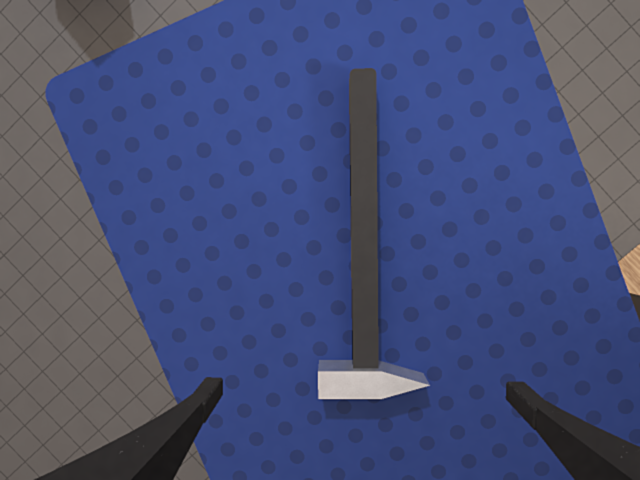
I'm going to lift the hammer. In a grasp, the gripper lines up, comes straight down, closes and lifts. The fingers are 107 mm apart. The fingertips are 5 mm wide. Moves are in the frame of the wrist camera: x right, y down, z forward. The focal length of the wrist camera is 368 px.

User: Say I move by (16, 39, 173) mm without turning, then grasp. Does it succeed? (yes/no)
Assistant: yes

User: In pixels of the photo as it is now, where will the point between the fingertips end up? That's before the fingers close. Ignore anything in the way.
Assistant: (357, 352)

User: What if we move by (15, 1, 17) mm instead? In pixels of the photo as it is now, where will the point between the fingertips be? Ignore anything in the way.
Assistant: (392, 376)

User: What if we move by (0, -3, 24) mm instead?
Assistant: (355, 360)

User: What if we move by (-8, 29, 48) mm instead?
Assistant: (334, 406)

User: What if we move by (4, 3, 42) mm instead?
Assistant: (360, 359)

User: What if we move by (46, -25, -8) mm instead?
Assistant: (493, 326)

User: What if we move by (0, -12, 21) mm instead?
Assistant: (356, 342)

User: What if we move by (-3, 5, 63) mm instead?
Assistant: (342, 350)

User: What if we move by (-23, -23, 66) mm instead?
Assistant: (307, 299)
